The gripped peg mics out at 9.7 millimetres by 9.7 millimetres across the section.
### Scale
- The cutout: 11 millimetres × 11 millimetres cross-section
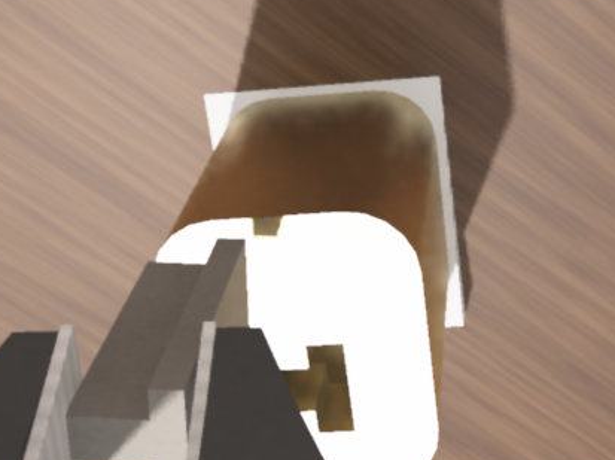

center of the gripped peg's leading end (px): (198, 281)
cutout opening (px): (299, 390)
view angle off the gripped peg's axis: 30°
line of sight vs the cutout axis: 33°
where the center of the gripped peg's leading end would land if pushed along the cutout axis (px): (216, 243)
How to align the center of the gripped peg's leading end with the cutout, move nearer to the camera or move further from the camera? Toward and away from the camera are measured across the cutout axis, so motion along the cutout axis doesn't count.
further
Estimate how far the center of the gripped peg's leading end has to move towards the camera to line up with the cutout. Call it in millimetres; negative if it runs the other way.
-13.6
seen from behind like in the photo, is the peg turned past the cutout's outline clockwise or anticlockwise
clockwise
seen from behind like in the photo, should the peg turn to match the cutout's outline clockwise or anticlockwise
anticlockwise
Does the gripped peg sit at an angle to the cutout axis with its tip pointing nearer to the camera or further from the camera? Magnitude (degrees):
0°
